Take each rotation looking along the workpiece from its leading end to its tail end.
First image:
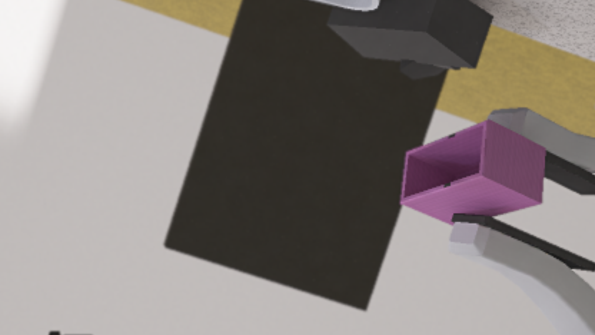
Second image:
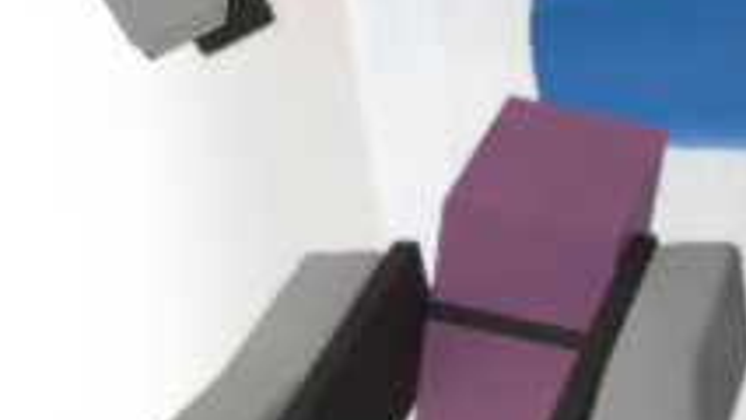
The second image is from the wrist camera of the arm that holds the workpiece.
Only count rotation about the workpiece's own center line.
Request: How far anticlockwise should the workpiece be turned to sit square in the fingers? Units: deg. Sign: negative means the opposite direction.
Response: -17

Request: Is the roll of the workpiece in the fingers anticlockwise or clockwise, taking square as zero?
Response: Anticlockwise
